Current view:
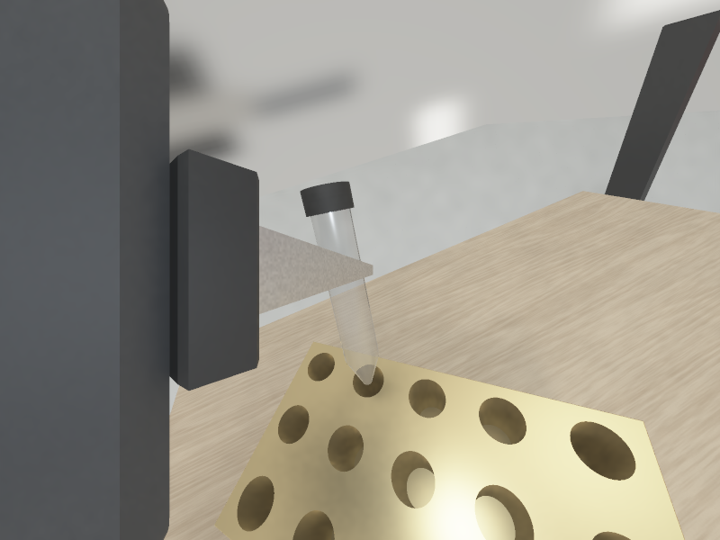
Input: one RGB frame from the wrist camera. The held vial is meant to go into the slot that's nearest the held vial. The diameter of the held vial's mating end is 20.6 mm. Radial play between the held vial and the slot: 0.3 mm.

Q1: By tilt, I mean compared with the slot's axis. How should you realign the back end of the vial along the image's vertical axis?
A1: Tilt it down
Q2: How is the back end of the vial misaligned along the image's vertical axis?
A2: Tilted up
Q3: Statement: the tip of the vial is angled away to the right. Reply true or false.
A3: false
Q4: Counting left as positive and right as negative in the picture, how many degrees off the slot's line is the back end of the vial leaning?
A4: -3.3°
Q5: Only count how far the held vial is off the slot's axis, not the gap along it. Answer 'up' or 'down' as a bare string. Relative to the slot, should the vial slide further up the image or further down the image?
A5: up
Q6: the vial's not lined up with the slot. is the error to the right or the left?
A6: to the right
